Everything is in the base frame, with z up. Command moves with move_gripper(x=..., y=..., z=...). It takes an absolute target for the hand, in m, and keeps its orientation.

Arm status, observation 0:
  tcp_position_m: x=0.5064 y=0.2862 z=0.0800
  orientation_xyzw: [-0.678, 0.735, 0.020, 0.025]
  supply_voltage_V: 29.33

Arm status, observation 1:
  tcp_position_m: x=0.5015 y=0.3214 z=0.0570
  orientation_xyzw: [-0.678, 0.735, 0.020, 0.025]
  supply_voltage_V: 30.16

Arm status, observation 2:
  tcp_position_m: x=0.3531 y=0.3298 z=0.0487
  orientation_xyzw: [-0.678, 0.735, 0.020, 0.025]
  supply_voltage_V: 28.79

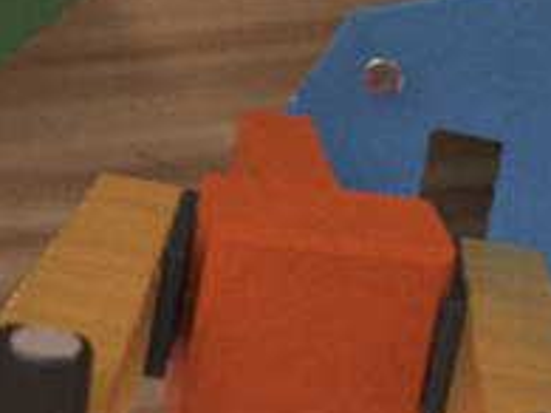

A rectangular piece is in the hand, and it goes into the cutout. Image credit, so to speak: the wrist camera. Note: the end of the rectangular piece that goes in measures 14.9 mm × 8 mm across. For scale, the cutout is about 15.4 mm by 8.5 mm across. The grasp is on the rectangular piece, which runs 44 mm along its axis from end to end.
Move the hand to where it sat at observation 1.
move_gripper(x=0.5015, y=0.3214, z=0.0570)
